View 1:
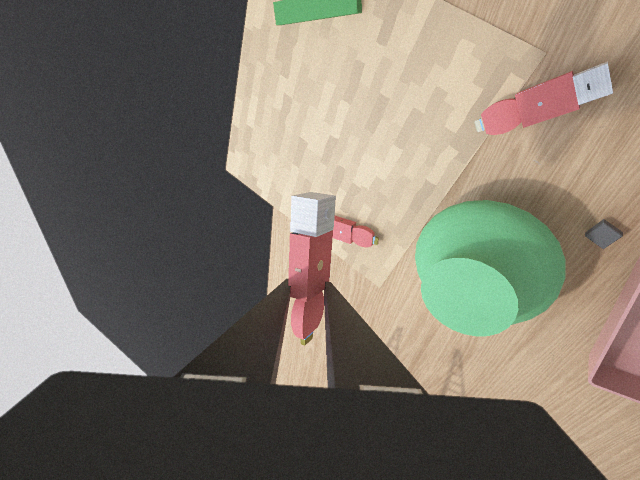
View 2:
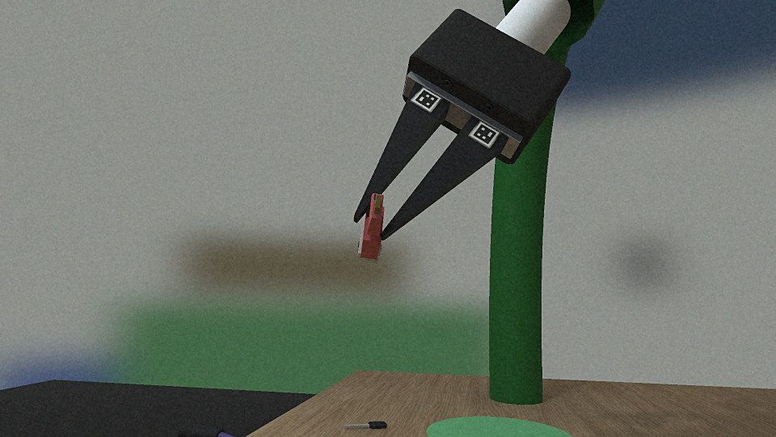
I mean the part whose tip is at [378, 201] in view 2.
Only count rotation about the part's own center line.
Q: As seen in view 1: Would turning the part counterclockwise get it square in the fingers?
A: Yes
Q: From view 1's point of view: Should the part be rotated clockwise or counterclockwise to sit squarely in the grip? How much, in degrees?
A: Counterclockwise, 30°
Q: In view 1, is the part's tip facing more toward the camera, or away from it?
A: Away
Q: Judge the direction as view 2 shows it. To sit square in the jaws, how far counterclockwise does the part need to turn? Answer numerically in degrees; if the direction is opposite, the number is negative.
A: -30
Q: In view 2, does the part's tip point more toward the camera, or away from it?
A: Toward
